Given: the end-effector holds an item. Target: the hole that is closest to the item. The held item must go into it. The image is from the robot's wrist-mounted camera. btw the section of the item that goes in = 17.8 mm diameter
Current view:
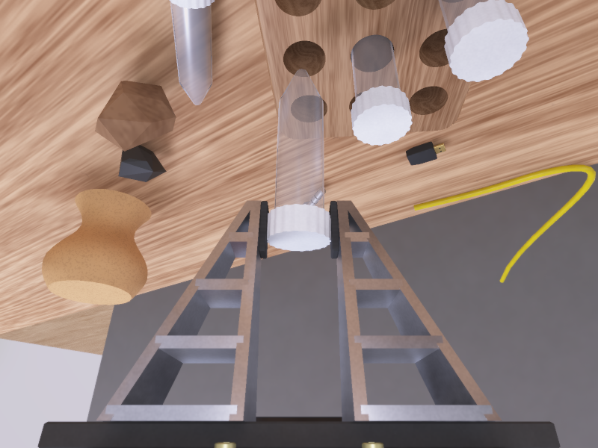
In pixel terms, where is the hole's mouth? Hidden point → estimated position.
(304, 59)
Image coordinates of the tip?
(301, 72)
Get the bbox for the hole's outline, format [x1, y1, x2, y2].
[283, 40, 325, 77]
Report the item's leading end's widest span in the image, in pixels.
11 px
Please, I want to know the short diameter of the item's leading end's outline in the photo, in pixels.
8 px
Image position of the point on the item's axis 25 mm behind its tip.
(300, 123)
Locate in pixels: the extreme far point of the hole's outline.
(304, 77)
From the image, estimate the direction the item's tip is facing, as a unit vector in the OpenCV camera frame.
[0.02, -0.93, 0.36]
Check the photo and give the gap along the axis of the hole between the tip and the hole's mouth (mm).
12.3 mm
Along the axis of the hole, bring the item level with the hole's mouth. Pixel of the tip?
(301, 53)
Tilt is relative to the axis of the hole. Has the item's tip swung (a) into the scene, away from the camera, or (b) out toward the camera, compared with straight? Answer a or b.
b
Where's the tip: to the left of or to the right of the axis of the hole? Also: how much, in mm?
Left, 1.2 mm
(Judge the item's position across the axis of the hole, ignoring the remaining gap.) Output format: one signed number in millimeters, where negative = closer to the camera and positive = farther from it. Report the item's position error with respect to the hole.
-3.3
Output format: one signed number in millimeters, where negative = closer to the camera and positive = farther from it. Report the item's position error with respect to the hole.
-3.3
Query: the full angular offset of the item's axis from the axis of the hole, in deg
8°
